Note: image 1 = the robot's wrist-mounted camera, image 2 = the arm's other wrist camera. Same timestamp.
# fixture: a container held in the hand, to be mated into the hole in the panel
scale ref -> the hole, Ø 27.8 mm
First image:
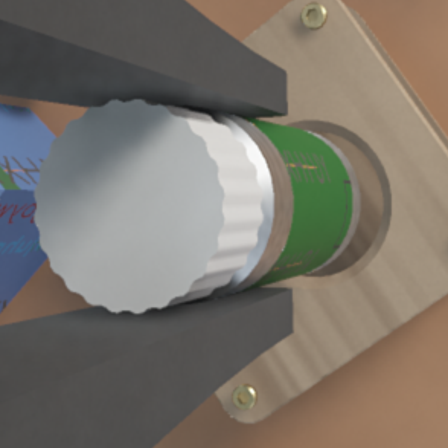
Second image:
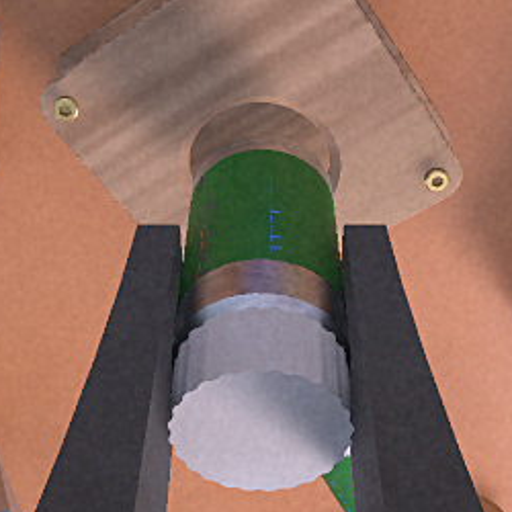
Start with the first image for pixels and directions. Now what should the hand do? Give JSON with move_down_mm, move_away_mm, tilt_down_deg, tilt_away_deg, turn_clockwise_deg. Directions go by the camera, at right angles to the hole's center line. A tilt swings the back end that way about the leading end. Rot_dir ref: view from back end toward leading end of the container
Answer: {"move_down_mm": 0.6, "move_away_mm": -0.3, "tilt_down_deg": 0, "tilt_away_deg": 0, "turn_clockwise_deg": 0}
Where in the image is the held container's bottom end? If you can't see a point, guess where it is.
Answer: (293, 202)
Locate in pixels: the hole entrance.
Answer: (309, 204)
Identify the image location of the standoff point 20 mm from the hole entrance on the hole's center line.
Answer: (272, 205)
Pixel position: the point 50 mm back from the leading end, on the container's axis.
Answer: (165, 205)
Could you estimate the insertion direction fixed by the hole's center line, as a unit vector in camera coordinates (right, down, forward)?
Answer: [0.28, -0.02, 0.96]
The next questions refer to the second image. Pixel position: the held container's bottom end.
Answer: (262, 190)
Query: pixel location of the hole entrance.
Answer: (259, 169)
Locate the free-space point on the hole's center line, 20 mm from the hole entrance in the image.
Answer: (258, 228)
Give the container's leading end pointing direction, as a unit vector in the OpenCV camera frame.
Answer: [0.00, -0.55, 0.83]
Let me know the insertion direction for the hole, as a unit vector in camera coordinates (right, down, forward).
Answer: [0.00, -0.55, 0.83]
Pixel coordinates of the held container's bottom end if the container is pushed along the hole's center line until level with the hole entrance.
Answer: (262, 167)
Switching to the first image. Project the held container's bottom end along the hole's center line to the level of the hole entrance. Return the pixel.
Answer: (307, 201)
